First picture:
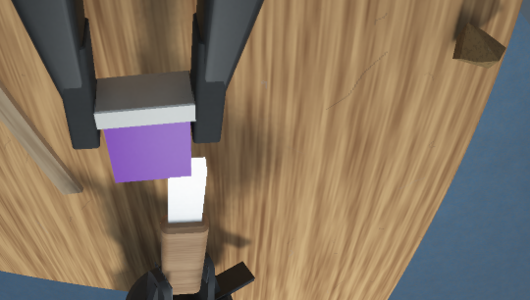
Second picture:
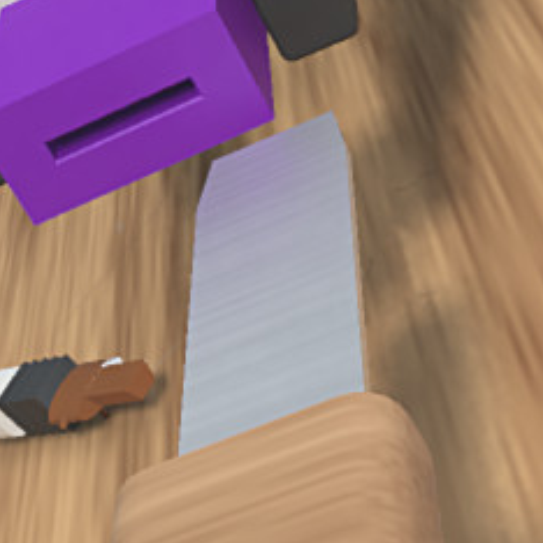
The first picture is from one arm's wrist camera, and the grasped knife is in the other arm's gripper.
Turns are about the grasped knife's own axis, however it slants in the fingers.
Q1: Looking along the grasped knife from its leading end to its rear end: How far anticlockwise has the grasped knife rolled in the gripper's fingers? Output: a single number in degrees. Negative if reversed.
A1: -26.2

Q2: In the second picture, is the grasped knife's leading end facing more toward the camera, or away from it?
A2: away

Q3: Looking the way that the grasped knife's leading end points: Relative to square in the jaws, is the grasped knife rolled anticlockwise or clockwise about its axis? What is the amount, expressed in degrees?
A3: anticlockwise, 26.2 degrees

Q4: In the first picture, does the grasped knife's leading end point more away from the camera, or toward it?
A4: toward
